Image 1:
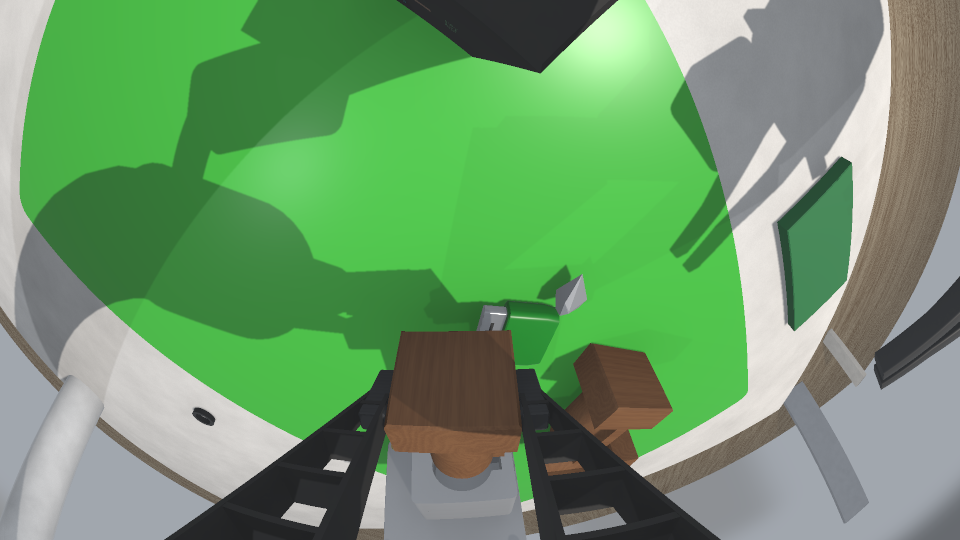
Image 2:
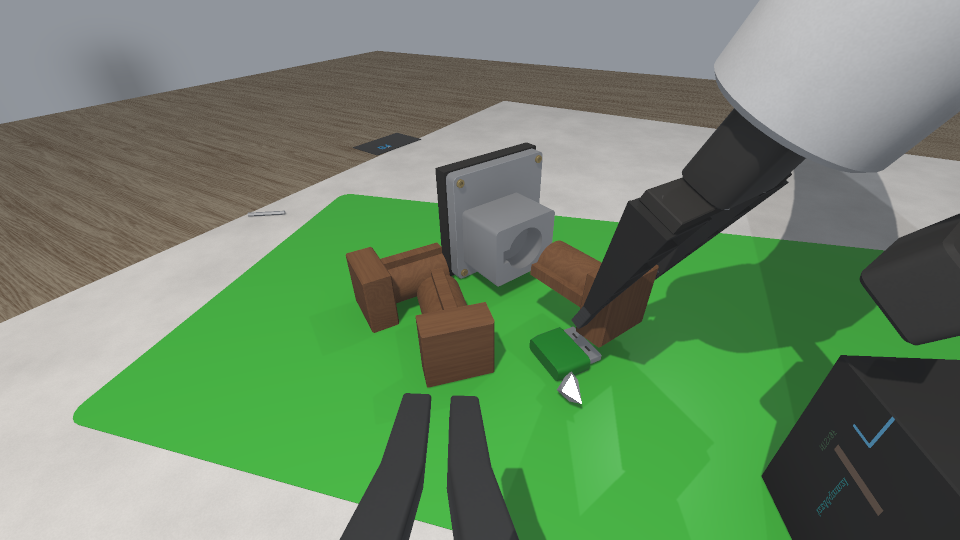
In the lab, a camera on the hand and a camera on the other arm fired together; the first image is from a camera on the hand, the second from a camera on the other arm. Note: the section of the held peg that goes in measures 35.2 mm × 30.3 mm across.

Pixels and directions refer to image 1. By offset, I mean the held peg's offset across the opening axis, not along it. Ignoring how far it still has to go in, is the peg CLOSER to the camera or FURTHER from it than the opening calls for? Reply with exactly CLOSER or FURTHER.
CLOSER

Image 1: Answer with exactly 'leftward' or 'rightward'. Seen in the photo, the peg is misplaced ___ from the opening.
rightward

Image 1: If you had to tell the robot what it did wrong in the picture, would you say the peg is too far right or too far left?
I'd say it's too far right.

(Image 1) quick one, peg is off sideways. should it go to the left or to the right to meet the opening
to the left

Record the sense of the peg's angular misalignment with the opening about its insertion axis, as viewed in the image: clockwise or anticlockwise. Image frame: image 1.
clockwise

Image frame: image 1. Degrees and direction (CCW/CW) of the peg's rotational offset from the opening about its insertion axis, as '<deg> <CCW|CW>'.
4 CW
